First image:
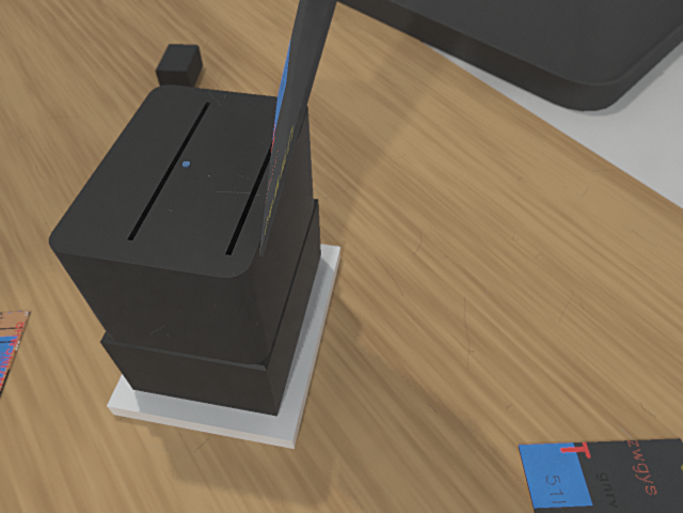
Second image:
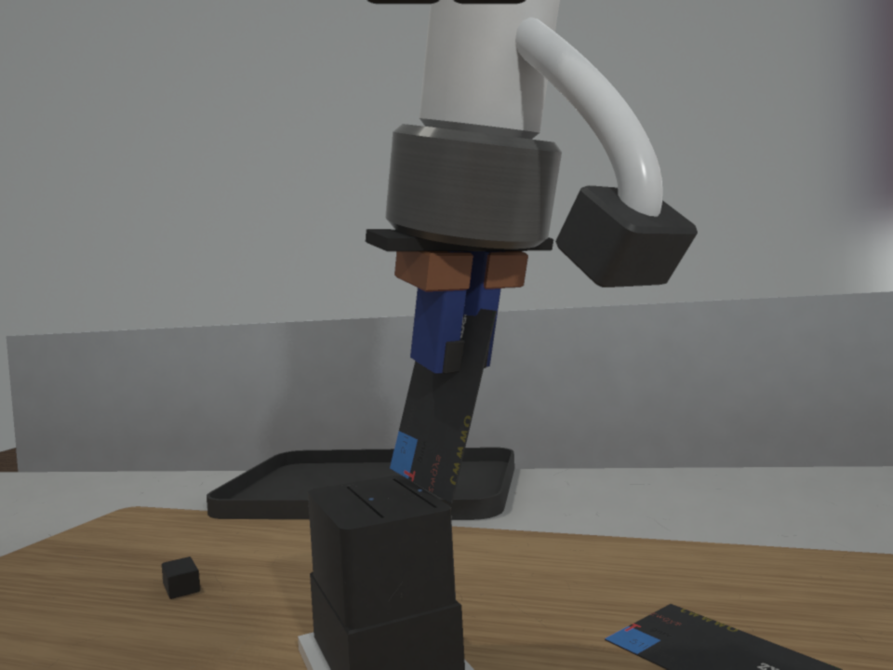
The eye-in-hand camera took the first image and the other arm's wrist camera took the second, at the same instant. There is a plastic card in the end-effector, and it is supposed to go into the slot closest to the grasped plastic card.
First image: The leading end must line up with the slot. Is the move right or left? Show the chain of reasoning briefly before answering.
Leading end at (271, 167), slot at (261, 174)
Gap along the axis ≈ 3.0 mm
Pushed straight in, it lands at (272, 176)
Its miss has a component of 10.9 px right
Scale that way ≈ 3.89 px/mm
Offset = 10.9 / 3.89 = 2.8 mm
=> left
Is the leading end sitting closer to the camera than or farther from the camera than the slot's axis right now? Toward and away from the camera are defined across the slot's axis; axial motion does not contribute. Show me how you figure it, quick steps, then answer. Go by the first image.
The first image: leading end at (271, 167), slot at (261, 174)
The second image: leading end at (418, 484), slot at (413, 492)
Let g be the gap along the axis, d the offset away from the first image's camera, and s the offset to the right in the first image
s ≈ 2.8 mm
In the first image it looks 1.4 mm out along the axis: 0.74 g + 0.67 d - 0.01 s = 1.4
In the second image it looks 2.8 mm across the axis (right is positive): -0.66 d + 0.75 s = 2.8
Solving: g = 2.9 mm, d = -1.1 mm
=> closer
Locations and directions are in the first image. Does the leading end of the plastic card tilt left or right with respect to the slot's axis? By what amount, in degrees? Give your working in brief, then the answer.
Leading end at (271, 167)
30 mm back along its center line: (294, 73)
If it were straight, that would be at (256, 59)
The difference has a component of 35.3 px right
At about 4.78 px/mm, that's 35.3 / 4.78 = 7.4 mm
Its top leans asin(7.4 / 30) = 14° that way, so its leading end points left
=> left, 14°
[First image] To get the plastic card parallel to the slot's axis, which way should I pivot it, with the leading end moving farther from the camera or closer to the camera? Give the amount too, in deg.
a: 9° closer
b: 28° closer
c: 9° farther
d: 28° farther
a
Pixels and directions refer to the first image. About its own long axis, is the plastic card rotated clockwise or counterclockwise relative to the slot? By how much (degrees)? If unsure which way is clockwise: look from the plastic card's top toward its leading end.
counterclockwise, 11°
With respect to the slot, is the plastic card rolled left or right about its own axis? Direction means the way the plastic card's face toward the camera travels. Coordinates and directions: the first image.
right
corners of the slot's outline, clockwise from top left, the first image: (283, 113), (288, 113), (232, 252), (226, 251)
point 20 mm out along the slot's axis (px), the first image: (250, 109)
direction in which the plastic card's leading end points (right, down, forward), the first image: [-0.27, 0.52, 0.81]
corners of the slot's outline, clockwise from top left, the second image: (392, 479), (395, 479), (436, 506), (433, 507)
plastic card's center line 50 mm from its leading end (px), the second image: (443, 380)
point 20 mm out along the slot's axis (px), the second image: (410, 449)
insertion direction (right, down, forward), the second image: [0.05, 1.00, 0.05]
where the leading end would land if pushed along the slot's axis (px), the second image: (419, 491)
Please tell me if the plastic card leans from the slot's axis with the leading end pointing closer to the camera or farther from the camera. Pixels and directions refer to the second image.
closer
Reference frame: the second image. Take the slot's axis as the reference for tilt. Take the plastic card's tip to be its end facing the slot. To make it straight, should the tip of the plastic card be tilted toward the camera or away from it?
The tip should be tilted 3° away from the camera.
